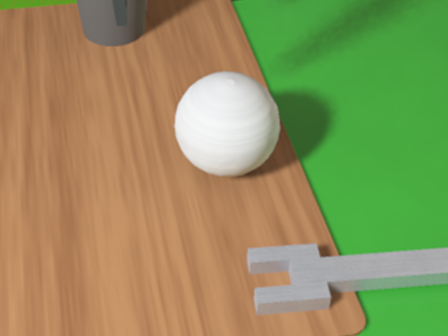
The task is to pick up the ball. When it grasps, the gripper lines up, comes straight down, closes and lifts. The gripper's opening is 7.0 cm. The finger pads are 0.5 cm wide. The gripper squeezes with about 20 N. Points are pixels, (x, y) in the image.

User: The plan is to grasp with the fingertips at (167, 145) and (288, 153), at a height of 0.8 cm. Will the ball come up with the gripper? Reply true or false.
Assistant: true
